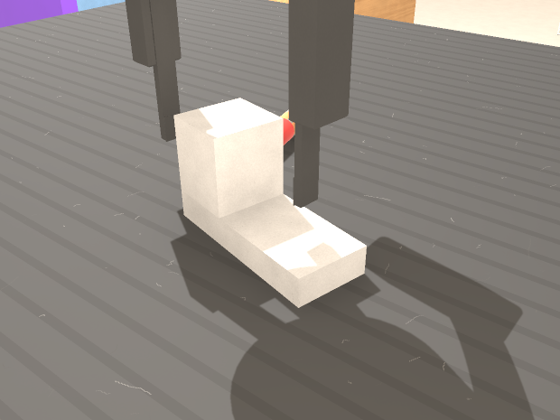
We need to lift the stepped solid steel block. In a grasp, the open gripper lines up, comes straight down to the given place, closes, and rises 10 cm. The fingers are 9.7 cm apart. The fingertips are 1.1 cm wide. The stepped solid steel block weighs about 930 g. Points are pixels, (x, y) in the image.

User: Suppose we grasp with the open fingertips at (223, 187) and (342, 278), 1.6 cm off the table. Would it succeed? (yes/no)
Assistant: no
